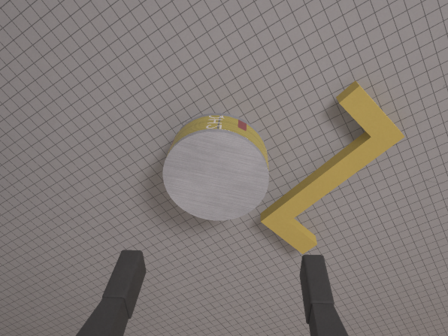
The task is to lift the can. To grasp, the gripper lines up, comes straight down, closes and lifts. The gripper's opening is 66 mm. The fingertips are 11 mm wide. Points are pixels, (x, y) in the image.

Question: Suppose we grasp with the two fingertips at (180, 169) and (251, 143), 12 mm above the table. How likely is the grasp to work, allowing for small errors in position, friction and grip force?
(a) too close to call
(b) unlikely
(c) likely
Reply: b
